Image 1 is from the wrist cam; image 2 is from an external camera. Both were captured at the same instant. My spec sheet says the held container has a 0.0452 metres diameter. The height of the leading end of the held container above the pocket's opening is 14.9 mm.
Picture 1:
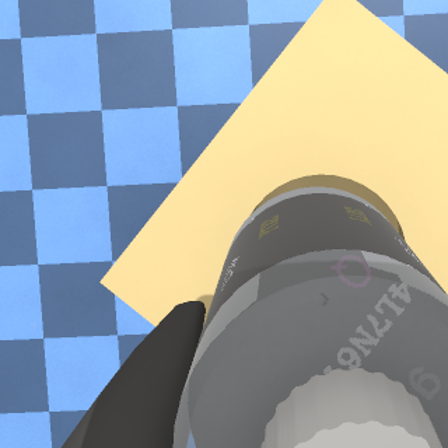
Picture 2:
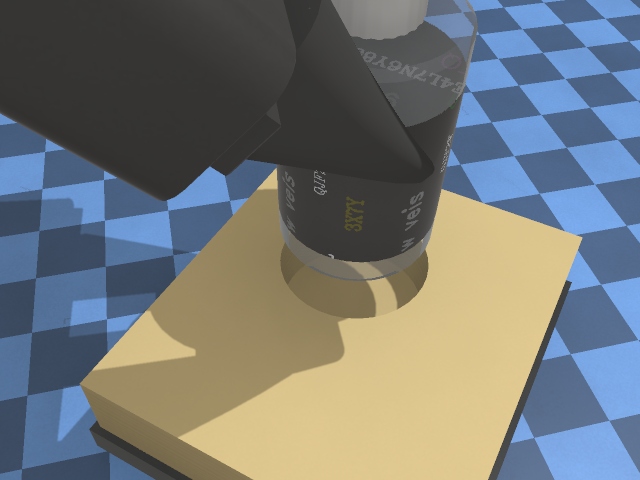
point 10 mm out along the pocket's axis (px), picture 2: [355, 237]
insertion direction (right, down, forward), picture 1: [0.03, -0.04, 1.00]
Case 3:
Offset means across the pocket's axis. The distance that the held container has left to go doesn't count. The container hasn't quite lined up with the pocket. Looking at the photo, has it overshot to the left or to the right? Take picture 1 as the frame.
It has overshot to the left.
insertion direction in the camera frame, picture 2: [0.00, 0.69, 0.72]
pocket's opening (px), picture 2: [354, 259]
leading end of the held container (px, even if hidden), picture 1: [316, 275]
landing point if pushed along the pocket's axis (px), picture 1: [318, 258]
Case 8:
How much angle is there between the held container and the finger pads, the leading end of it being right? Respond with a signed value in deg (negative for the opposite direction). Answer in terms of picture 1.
-5
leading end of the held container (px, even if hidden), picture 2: [355, 222]
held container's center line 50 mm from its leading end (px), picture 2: [366, 90]
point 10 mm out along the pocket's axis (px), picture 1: [321, 269]
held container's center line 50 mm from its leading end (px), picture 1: [333, 371]
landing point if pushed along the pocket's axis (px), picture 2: [353, 256]
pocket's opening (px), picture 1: [322, 258]
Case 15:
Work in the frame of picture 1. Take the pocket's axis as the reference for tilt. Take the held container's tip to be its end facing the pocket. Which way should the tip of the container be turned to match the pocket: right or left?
Right
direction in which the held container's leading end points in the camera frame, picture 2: [-0.01, 0.62, 0.79]
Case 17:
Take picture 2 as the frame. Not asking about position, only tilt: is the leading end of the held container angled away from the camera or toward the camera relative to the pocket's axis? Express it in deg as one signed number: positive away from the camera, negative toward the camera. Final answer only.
5
